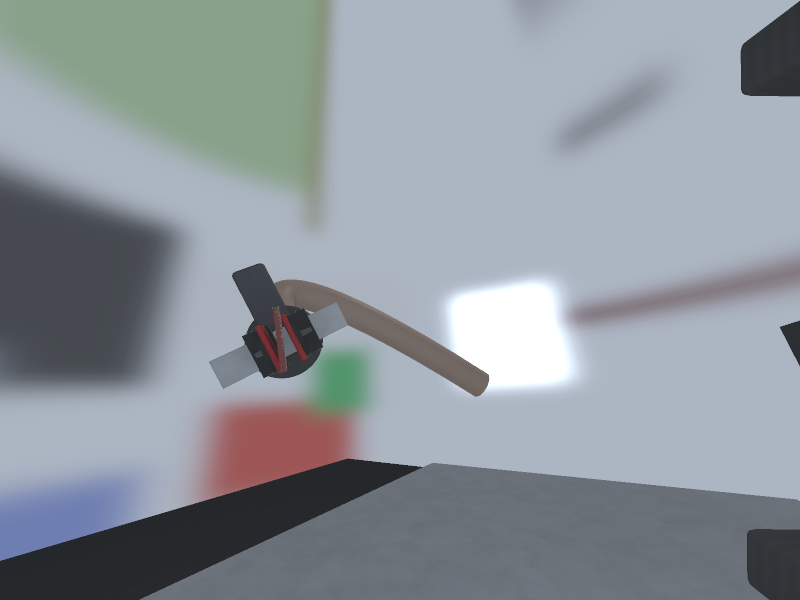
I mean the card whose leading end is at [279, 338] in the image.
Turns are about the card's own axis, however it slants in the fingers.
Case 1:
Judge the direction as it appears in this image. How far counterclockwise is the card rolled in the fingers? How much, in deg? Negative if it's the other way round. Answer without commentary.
-18.6

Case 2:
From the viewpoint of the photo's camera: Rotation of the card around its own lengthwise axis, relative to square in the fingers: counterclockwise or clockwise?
clockwise

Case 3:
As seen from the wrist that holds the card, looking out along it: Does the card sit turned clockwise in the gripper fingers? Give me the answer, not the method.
no

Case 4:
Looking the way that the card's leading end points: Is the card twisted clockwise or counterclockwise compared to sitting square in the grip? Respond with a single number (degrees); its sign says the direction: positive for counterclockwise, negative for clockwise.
18.6
